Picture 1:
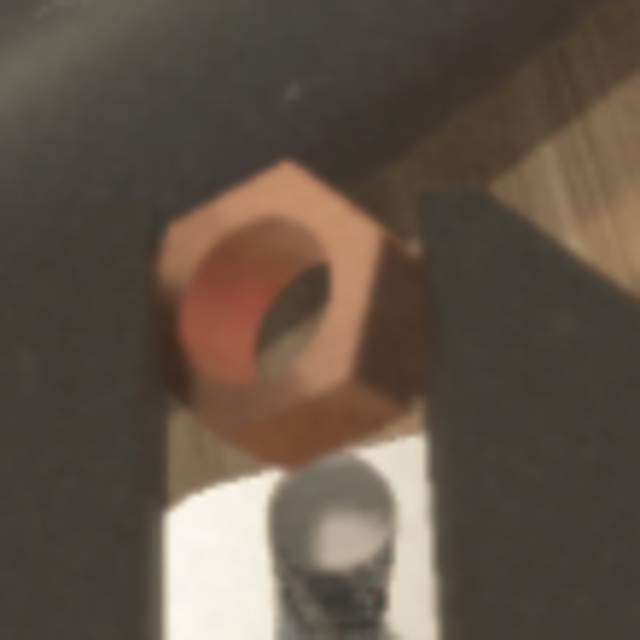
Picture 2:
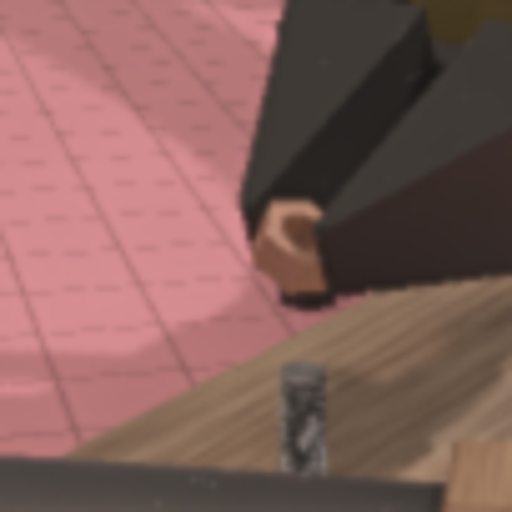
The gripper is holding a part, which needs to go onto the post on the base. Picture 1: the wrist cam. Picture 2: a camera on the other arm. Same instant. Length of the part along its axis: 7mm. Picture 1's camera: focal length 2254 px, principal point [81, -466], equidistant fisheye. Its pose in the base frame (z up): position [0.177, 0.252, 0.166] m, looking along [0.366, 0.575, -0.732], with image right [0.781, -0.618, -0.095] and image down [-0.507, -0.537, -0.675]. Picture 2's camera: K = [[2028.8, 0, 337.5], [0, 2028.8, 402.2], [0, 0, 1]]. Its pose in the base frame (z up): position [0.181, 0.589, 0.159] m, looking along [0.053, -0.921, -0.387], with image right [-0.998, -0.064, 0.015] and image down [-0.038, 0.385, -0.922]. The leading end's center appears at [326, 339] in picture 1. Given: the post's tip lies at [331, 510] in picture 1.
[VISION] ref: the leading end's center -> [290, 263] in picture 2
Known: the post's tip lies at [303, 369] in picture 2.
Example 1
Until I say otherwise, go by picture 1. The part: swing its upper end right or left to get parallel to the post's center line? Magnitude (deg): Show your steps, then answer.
Leading end at [326, 339]
10 mm back along its center line: [219, 278]
If it were straight, that would be at [325, 262]
The difference has a component of 106.7 px left
At about 20.84 px/mm, that's 106.7 / 20.84 = 5.1 mm
Its upper end leans asin(5.1 / 10) = 31° that way, so its leading end points right
Answer: Right, 31 deg
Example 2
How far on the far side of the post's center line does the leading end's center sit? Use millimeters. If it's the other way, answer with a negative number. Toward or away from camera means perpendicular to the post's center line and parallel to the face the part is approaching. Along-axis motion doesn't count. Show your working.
Picture 1: leading end at [326, 339], post at [331, 510]
Picture 2: leading end at [290, 263], post at [303, 369]
Let g be the gap along the axis, d the offset away from picture 1's camera, and s the offset to the right in picture 1
s ≈ -0.3 mm
In picture 1 it looks 9.0 mm out along the axis: 0.3 g + 0.95 d = 9.0
In picture 2 it looks 16.6 mm out along the axis: 0.93 g - 0.26 d + 0.27 s = 16.6
Solving: g = 18.9 mm, d = 3.5 mm
Answer: 3.5
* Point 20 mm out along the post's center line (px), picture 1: [332, 392]
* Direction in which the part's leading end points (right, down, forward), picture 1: [0.59, 0.55, 0.59]
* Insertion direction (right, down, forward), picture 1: [0.09, 0.67, 0.73]
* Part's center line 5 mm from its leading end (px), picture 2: [302, 241]
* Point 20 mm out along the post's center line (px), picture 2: [304, 252]
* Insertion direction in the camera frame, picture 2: [-0.01, 0.92, 0.39]
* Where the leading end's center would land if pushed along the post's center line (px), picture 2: [289, 375]
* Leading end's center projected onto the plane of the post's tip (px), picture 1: [326, 457]
